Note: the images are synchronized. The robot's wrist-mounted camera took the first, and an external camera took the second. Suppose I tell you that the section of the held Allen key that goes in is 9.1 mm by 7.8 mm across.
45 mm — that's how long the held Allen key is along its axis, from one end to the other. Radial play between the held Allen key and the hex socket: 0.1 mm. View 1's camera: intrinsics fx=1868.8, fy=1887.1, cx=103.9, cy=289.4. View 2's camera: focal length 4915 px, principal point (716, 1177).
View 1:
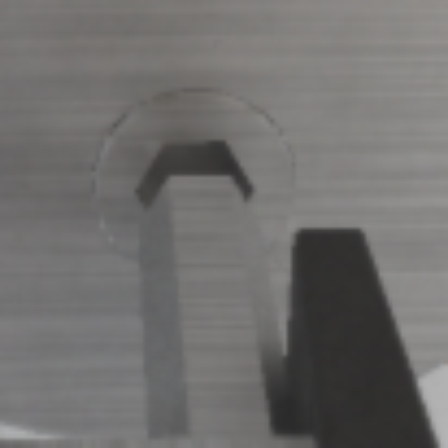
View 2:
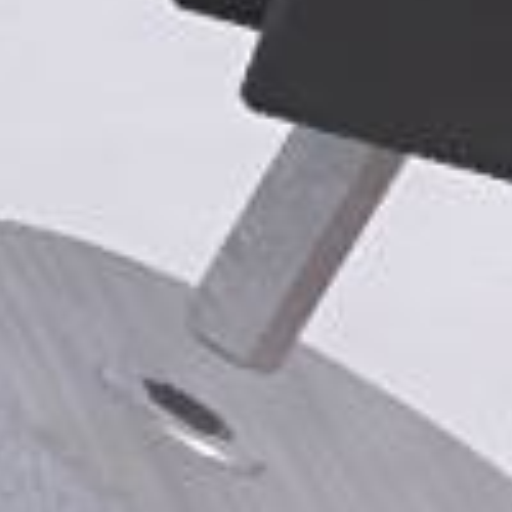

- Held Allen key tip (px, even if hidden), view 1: (198, 222)
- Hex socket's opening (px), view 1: (194, 191)
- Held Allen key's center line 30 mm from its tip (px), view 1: (221, 424)
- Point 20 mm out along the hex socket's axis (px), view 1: (209, 305)
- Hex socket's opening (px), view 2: (187, 409)
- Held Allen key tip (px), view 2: (226, 347)
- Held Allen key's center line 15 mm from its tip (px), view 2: (321, 189)
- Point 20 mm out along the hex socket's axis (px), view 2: (314, 201)
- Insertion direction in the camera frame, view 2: [-0.54, 0.78, 0.31]
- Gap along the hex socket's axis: 6.1 mm
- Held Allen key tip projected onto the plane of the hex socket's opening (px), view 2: (188, 409)
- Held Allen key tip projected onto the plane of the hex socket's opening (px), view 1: (194, 190)

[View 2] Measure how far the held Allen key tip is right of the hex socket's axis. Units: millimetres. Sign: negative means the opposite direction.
0.0

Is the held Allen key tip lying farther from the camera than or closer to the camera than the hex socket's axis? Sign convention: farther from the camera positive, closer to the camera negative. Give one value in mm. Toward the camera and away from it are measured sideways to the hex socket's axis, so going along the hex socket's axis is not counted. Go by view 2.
0.0
